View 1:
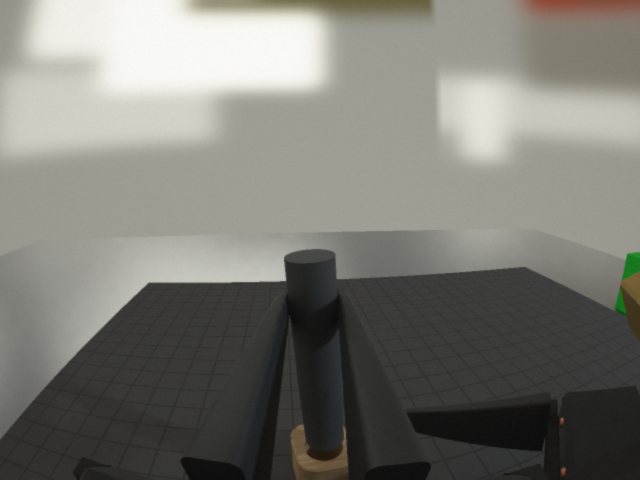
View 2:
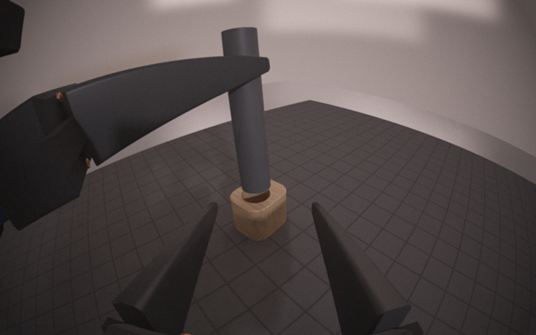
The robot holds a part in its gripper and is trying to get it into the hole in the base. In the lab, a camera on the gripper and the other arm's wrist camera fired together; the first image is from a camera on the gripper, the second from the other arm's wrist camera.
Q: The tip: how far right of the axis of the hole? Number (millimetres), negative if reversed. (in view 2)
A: 0.9

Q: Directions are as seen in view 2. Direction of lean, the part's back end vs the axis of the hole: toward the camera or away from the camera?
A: away
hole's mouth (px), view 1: x=323, y=446
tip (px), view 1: x=324, y=437
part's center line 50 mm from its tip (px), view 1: x=318, y=366
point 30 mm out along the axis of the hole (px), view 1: x=324, y=410
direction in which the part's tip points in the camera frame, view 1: [0.07, 0.97, 0.22]
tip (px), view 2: x=256, y=185
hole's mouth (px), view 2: x=255, y=193
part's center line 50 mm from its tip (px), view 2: x=248, y=117
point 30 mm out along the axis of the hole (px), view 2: x=252, y=158
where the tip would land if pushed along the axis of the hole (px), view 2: x=256, y=193
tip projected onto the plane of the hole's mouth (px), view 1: x=324, y=445
